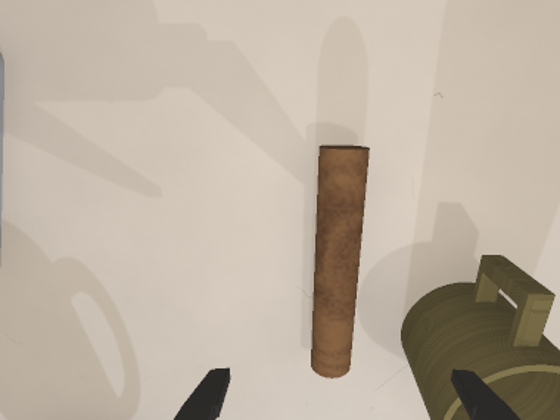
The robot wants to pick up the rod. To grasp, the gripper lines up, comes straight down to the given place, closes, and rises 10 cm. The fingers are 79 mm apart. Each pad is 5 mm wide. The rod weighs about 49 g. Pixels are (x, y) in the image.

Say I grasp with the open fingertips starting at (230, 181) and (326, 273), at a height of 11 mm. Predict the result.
A finger hits the rod on the way in.
